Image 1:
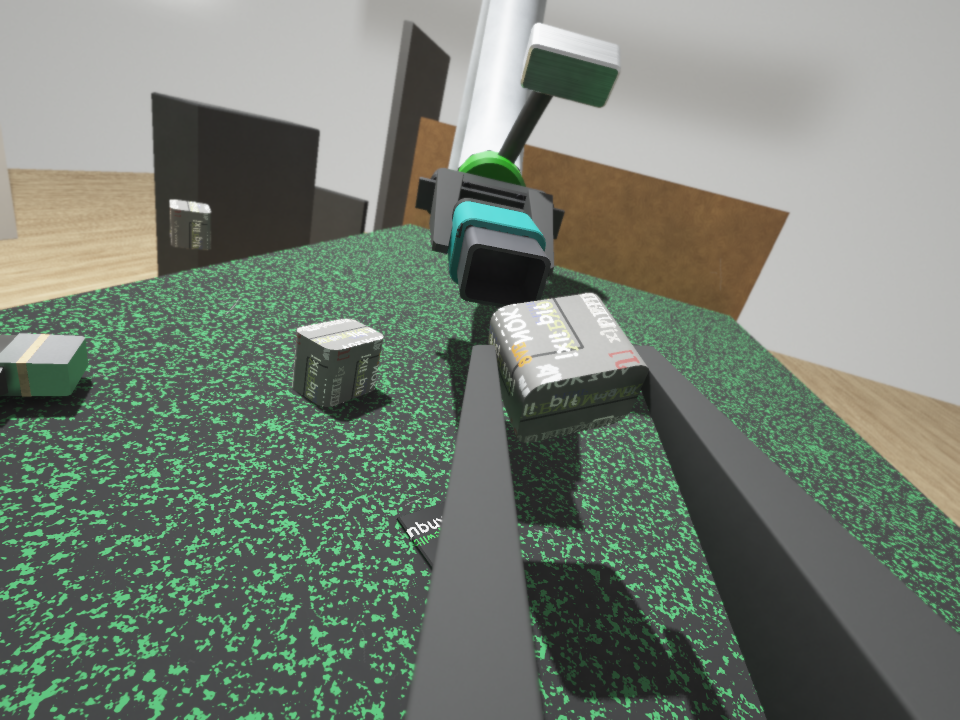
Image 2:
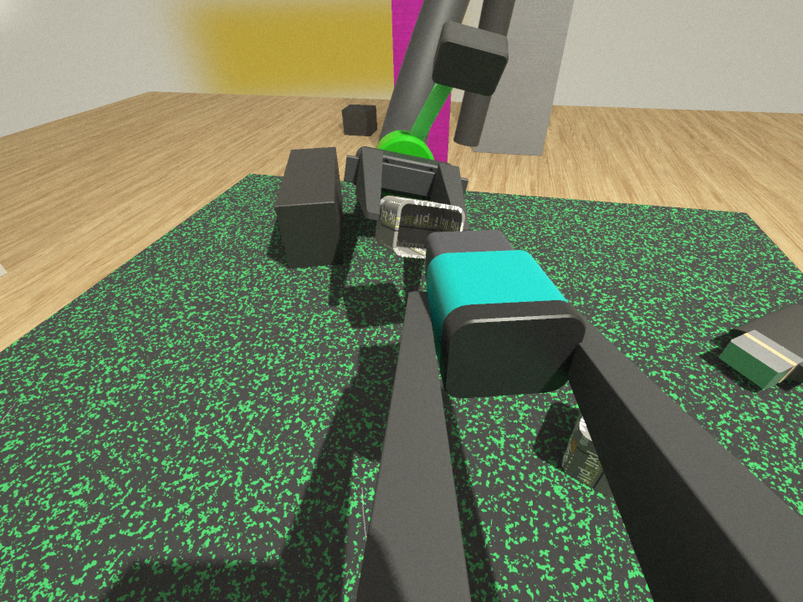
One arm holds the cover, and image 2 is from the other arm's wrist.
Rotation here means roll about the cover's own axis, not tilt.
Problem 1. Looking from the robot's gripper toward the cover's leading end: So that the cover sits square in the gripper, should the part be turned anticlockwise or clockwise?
anticlockwise
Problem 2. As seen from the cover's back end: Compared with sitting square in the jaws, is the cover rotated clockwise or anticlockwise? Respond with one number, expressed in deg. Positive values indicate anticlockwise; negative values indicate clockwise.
-2
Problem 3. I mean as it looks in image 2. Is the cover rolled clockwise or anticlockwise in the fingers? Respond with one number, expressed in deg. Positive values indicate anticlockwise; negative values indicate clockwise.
2
